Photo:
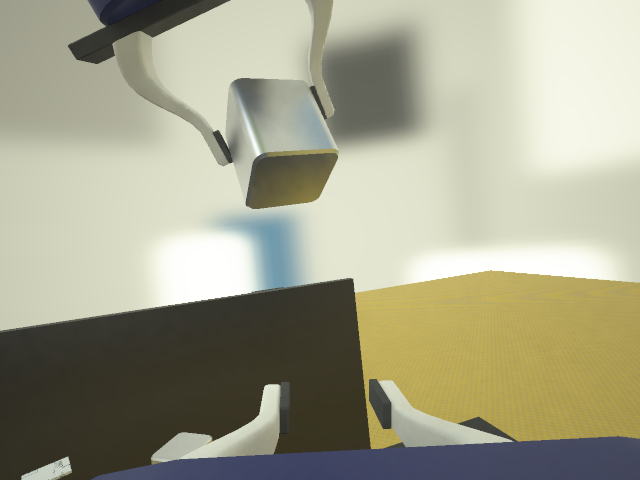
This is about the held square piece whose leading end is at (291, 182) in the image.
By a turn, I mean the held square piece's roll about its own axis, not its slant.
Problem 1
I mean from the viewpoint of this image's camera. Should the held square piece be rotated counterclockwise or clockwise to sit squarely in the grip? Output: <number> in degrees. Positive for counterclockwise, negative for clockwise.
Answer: +29
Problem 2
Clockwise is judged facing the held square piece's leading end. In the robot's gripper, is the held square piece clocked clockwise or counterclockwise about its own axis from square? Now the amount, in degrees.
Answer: Clockwise, 29°
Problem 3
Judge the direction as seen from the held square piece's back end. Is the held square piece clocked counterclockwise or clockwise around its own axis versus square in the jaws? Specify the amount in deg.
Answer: Counterclockwise, 29°
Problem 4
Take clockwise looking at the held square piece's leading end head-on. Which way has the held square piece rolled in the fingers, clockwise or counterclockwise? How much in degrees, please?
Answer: Clockwise, 29°
